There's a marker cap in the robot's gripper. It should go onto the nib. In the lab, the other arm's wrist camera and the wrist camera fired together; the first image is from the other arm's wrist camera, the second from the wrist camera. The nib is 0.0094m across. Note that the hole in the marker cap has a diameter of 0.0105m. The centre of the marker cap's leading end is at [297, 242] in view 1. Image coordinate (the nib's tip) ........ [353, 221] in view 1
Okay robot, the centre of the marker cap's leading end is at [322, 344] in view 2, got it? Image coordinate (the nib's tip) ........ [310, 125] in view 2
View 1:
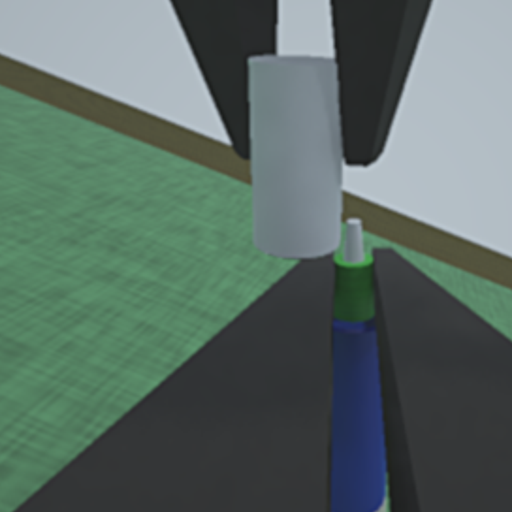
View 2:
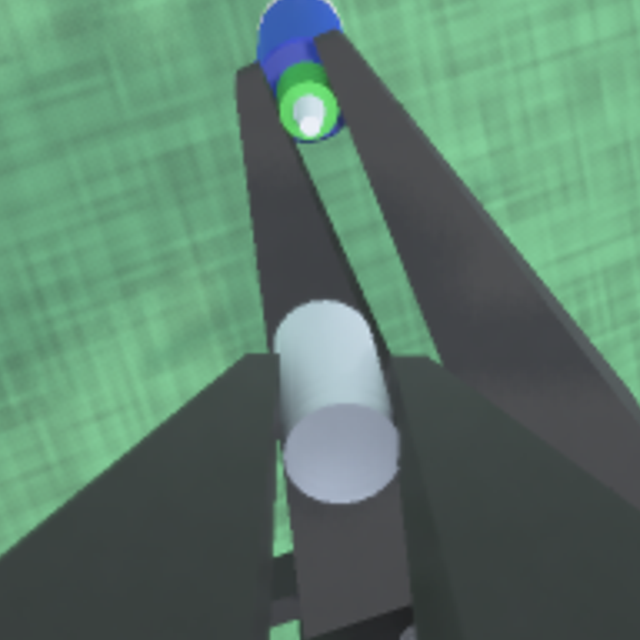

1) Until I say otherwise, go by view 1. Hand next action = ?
Tilt the marker cap's back end 2° away from the camera, pivoting on its leading end. Move the marker cap 0.0105 m right and 0.0286 m away from the camera. Then guide it straight on.
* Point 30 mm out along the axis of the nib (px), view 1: [354, 75]
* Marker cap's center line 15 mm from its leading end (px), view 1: [297, 152]
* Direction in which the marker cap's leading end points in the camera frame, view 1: [-0.03, 0.93, 0.37]
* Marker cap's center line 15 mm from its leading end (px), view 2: [332, 396]
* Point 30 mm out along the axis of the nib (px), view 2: [318, 192]
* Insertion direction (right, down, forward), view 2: [-0.01, -0.39, 0.92]
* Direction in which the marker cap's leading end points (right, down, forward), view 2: [-0.05, -0.41, 0.91]
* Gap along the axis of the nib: 0.0061 m
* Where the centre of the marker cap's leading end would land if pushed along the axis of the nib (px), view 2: [321, 326]
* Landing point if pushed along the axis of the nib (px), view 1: [298, 276]
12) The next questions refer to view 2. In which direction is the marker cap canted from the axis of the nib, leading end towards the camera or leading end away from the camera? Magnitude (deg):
1° towards
